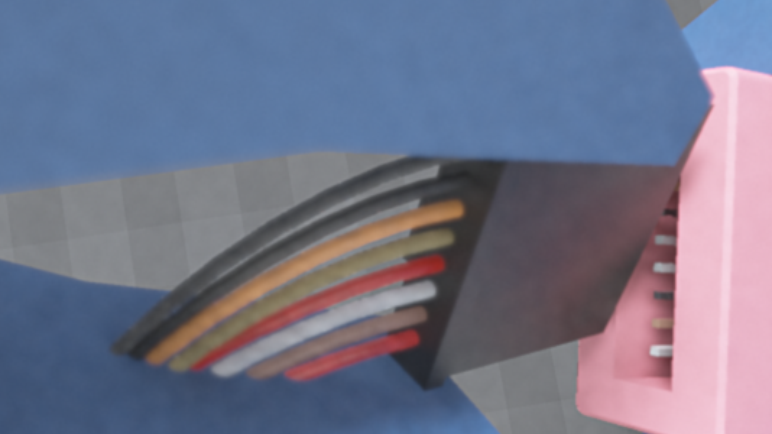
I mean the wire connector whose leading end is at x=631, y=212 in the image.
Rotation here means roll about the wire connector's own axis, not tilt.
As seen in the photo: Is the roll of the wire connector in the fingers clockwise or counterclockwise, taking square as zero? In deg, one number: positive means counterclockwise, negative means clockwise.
1
